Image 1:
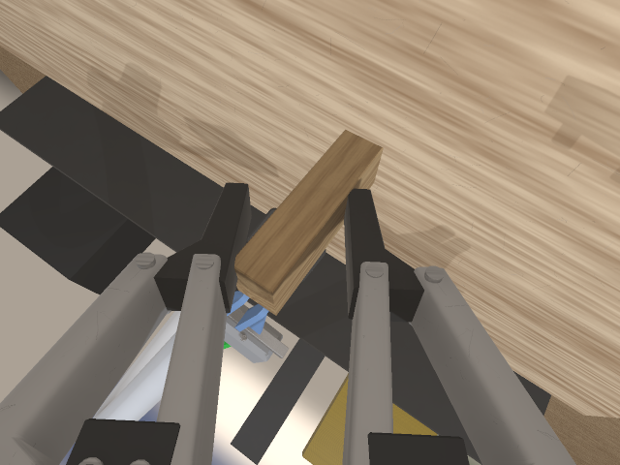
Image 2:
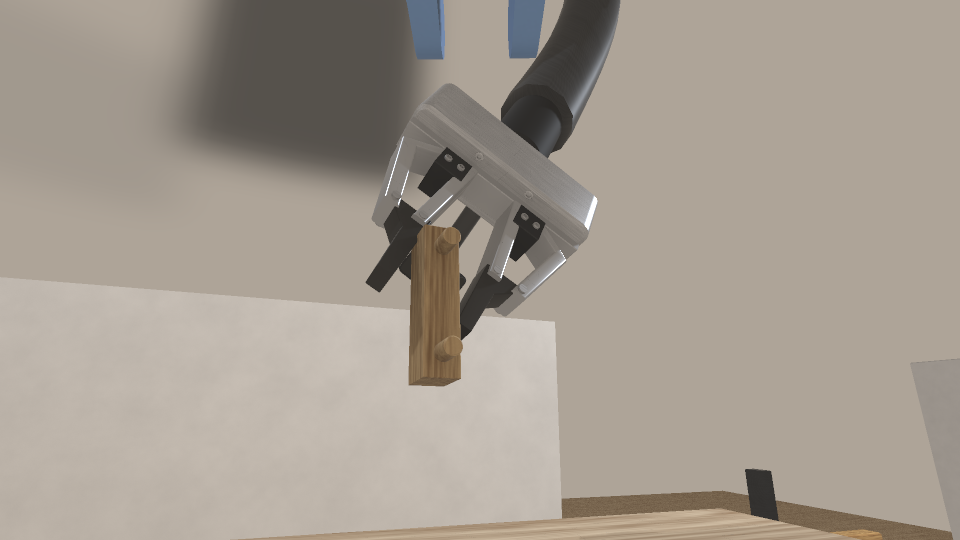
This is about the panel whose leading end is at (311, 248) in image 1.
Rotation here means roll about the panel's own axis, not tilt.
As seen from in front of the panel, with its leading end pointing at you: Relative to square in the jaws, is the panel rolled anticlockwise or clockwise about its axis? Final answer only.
anticlockwise
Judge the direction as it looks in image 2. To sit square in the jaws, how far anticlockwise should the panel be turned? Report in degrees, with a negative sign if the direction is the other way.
-31
